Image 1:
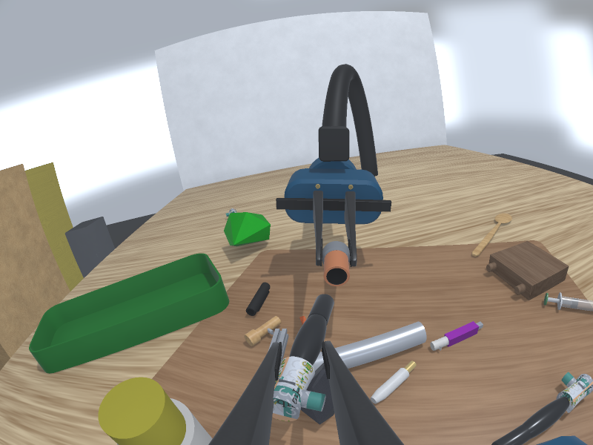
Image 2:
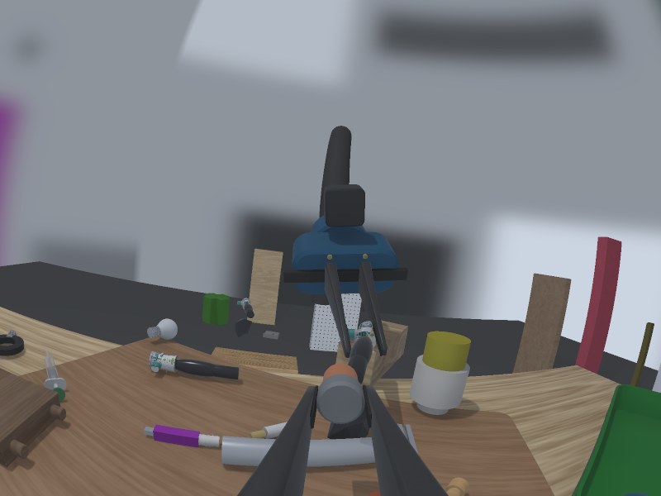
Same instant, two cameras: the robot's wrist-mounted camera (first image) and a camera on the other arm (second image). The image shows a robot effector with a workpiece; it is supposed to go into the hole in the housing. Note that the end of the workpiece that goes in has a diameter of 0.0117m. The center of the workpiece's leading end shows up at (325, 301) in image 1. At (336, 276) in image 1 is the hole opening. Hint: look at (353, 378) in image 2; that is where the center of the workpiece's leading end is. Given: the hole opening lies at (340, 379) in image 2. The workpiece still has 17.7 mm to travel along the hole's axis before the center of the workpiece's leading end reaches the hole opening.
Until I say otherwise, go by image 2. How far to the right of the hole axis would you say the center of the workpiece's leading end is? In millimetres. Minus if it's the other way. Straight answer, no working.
6.7

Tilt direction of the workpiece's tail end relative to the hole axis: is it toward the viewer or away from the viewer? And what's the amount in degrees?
7° toward

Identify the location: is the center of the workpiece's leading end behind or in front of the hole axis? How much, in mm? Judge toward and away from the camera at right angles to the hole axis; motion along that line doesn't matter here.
6.9 mm behind

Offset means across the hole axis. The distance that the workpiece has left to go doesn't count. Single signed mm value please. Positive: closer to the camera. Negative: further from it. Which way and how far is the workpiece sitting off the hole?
-6.9
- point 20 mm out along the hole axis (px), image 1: (337, 296)
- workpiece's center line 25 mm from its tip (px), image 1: (315, 325)
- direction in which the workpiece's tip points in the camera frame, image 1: [0.29, -0.30, 0.91]
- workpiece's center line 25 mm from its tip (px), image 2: (358, 360)
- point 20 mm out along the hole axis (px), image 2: (340, 367)
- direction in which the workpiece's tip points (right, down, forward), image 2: [-0.21, 0.08, -0.97]
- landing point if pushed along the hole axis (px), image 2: (354, 390)
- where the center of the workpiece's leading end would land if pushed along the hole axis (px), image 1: (325, 284)

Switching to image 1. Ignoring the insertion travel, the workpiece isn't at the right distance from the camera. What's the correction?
Bring it closer to the camera.

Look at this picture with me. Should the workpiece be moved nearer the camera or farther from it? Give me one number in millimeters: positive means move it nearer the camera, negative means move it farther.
+6.2 mm
